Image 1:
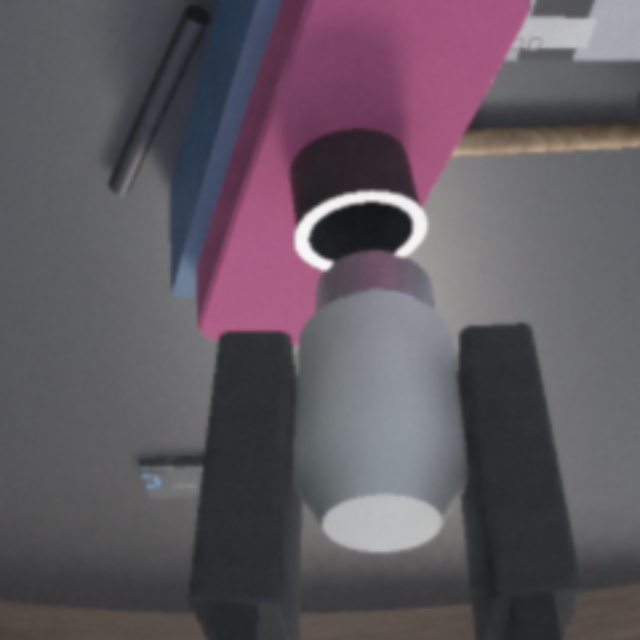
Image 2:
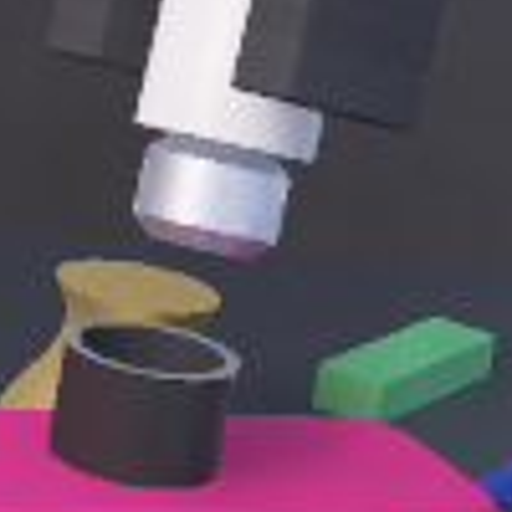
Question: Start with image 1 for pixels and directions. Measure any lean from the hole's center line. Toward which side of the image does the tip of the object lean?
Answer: Right
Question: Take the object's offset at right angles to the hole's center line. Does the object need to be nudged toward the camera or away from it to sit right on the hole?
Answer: Away from it
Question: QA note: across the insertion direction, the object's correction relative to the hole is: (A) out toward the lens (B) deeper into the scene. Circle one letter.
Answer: B
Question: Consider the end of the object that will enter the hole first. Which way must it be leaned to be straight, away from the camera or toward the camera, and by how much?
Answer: Toward the camera, 13°
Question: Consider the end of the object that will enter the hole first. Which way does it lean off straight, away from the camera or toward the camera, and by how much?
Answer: Away from the camera, 13°
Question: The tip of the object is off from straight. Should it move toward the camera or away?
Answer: toward
